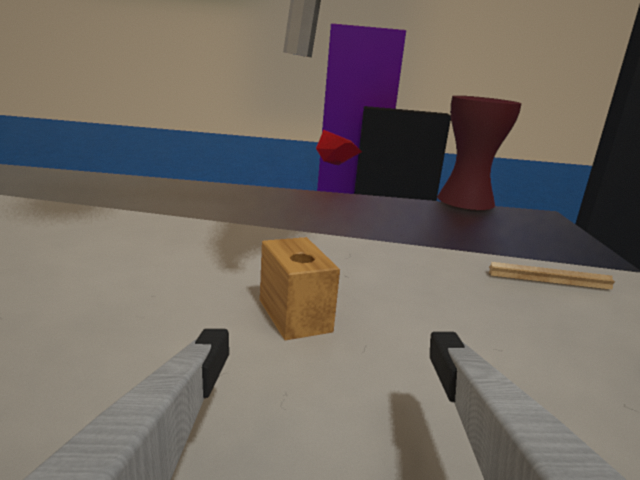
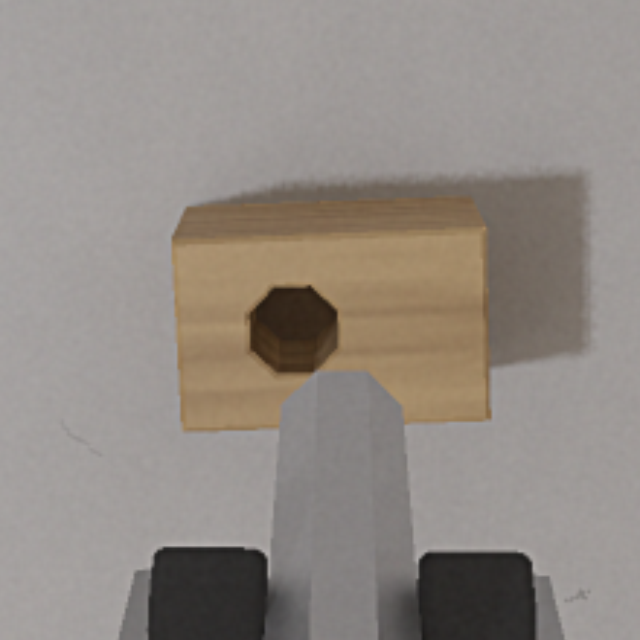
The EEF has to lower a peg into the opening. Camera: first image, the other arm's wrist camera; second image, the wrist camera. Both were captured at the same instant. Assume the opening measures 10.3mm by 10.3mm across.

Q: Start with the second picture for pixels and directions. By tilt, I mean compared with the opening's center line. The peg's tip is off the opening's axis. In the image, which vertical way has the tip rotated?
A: Up
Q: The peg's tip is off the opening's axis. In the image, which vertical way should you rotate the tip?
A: Down
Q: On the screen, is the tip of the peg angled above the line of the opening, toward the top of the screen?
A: Yes
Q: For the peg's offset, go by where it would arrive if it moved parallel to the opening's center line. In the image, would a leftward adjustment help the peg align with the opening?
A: Yes
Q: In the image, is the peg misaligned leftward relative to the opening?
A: No
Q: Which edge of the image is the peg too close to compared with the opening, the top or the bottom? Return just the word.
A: top
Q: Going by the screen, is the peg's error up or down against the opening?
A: The error is up on the screen.
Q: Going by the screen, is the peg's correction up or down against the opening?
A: The correction is down on the screen.
